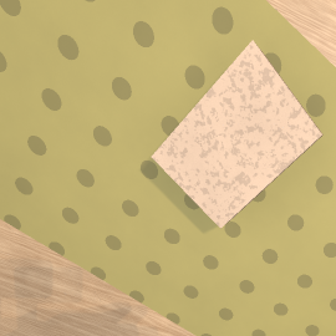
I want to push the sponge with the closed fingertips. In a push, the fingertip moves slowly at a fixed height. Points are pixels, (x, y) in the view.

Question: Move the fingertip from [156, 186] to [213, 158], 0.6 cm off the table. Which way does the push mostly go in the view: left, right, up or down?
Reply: right

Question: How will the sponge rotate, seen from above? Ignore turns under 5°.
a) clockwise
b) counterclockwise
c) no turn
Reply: c
